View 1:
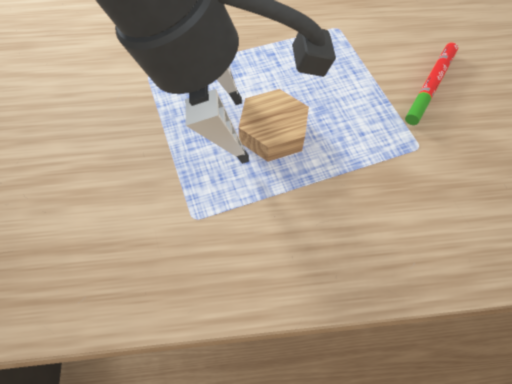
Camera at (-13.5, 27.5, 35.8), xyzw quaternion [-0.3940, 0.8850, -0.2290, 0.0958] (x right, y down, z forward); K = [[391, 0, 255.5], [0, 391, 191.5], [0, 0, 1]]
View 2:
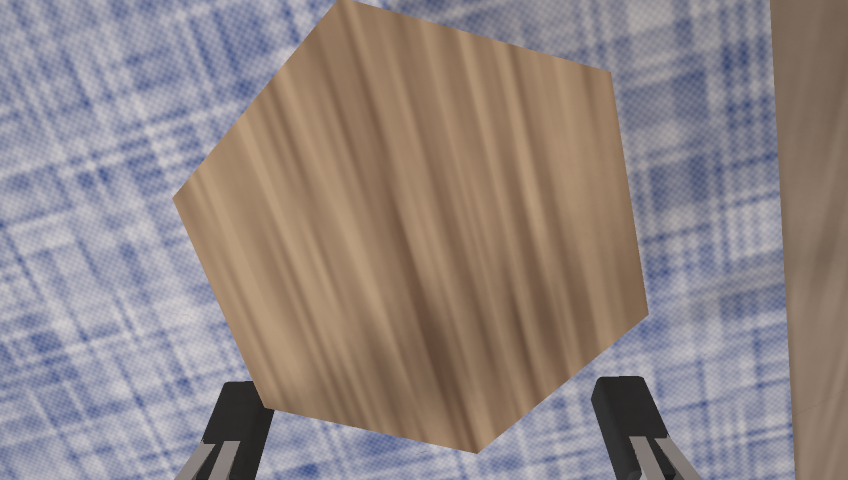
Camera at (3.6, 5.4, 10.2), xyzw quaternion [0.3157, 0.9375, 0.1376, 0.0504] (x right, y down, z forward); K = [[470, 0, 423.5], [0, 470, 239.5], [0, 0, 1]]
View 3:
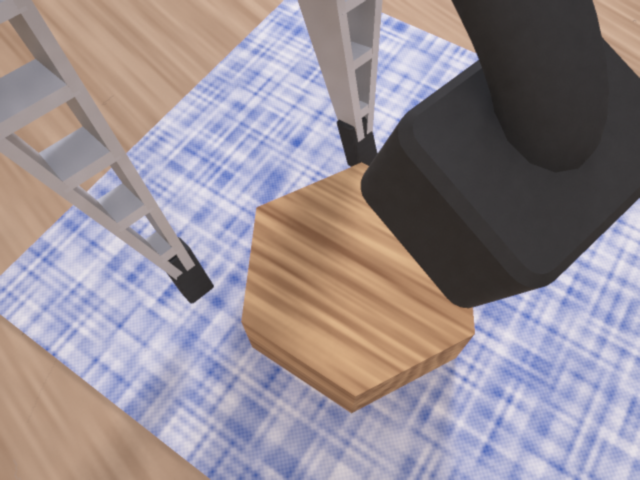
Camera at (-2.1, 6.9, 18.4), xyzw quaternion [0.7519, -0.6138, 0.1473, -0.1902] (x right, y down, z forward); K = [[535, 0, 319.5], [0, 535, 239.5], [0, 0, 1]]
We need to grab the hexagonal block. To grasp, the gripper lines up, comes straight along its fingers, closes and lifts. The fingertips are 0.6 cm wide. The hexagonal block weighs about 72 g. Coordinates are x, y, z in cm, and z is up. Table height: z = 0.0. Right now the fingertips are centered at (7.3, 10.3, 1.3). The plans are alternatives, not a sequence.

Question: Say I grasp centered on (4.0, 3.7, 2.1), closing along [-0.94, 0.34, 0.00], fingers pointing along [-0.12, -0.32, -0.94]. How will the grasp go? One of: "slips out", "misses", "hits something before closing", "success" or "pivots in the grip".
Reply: slips out

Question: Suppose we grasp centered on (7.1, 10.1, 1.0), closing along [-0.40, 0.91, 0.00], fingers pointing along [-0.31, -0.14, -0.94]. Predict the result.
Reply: A finger hits the hexagonal block on the way in.
